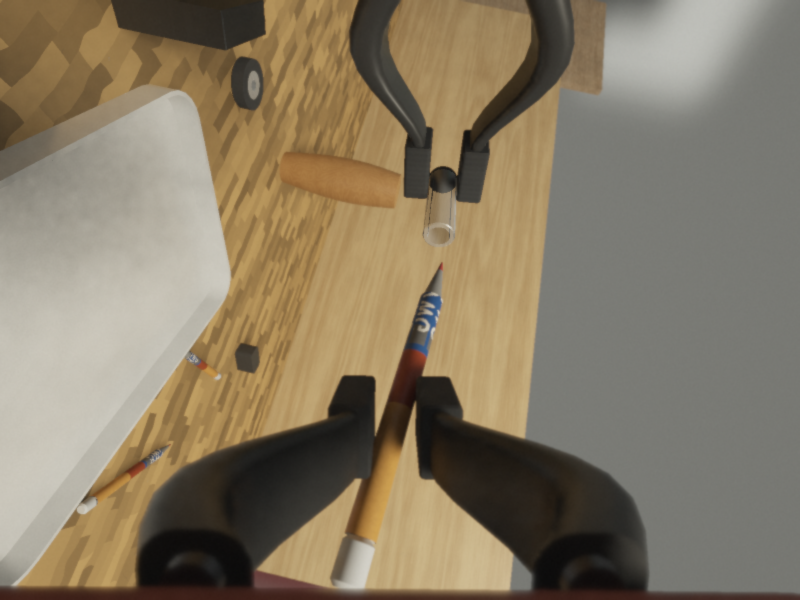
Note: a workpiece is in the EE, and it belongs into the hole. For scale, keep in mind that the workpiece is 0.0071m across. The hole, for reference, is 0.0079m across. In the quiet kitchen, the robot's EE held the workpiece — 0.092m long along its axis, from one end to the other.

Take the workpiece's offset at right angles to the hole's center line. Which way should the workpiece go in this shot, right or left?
It should go left.
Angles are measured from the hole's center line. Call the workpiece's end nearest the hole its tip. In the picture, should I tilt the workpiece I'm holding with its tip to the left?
Yes
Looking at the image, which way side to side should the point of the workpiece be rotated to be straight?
Left
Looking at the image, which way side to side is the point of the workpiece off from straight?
Right
